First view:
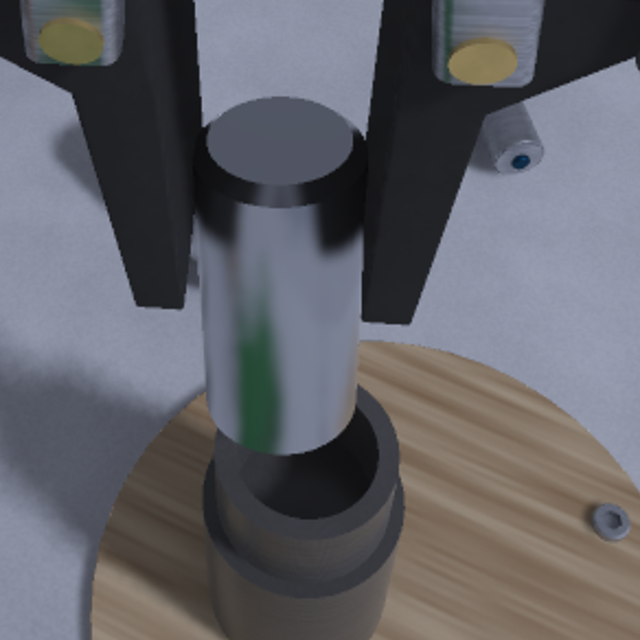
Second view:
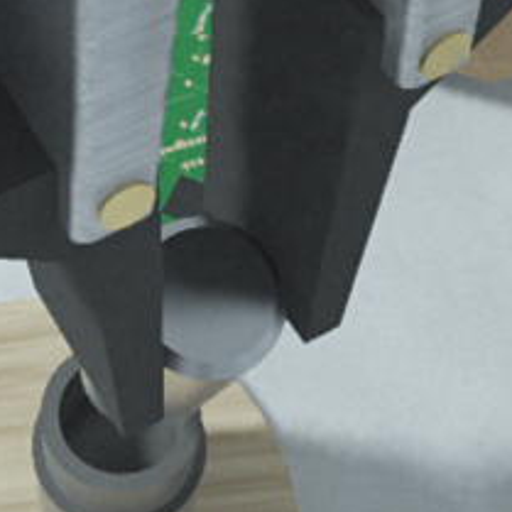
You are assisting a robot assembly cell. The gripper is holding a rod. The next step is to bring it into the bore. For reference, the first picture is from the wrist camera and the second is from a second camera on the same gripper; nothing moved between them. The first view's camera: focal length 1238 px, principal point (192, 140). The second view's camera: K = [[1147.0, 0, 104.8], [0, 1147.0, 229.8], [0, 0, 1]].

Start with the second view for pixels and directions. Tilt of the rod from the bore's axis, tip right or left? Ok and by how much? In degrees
left, 9°
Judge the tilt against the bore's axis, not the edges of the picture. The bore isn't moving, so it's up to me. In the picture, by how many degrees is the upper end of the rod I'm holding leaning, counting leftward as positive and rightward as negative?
-9°
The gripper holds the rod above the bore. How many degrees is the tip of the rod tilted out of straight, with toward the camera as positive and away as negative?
-10°
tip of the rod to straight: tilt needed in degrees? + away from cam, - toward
-10°
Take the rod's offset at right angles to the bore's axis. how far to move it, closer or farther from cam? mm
closer, 2 mm
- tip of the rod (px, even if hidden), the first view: (280, 403)
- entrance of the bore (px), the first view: (306, 450)
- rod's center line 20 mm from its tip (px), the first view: (280, 284)
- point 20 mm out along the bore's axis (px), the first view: (312, 374)
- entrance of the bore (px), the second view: (120, 413)
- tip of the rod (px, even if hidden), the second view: (143, 367)
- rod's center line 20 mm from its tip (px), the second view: (171, 336)
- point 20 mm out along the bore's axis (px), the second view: (123, 362)
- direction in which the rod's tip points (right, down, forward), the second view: [-0.14, 0.31, 0.94]
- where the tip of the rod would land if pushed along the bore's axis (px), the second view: (140, 400)
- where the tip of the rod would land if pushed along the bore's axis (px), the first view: (279, 450)
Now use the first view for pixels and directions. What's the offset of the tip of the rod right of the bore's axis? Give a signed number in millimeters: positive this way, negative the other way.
-4
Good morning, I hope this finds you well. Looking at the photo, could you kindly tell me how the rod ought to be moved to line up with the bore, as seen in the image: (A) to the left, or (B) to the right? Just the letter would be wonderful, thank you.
B
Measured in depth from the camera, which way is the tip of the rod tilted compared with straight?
Toward the camera
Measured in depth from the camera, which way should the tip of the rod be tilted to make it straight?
Away from the camera
